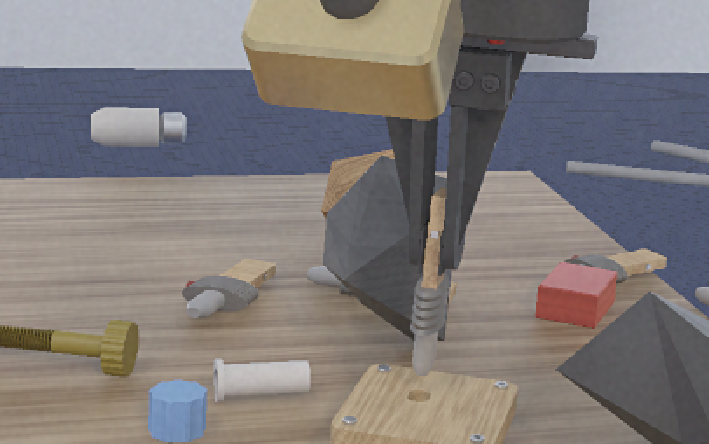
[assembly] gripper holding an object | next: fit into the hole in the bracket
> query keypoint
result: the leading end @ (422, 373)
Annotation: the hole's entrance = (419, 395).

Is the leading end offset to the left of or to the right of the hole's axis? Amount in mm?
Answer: right, 0.4 mm
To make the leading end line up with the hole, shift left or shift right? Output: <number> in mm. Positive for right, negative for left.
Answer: -0.4
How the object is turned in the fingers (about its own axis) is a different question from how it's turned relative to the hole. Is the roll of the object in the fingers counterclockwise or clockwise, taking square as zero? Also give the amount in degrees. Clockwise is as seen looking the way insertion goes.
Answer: Unclear from this view: probably between 15° clockwise and 13° counterclockwise. A closer look or another angle would help.
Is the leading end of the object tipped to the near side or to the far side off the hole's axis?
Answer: near side
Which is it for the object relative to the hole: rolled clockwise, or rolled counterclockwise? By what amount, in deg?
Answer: Hard to tell from this view: probably between 8° clockwise and 20° counterclockwise. I'd look again from closer, or from another side.
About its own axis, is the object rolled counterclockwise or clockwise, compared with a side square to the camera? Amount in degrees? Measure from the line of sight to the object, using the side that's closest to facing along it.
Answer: Can't tell exactly from this view: probably between 24° clockwise and 4° counterclockwise. I'd look again from closer, or from another side.
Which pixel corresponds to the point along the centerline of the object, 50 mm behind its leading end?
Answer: (439, 224)
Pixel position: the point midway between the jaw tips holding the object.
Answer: (436, 264)
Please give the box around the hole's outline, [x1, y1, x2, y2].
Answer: [407, 389, 431, 401]
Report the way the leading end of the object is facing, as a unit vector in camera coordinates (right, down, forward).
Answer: [-0.13, 0.97, 0.22]
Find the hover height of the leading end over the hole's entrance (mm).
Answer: 6.9 mm
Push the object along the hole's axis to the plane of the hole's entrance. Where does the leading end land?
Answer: (420, 392)
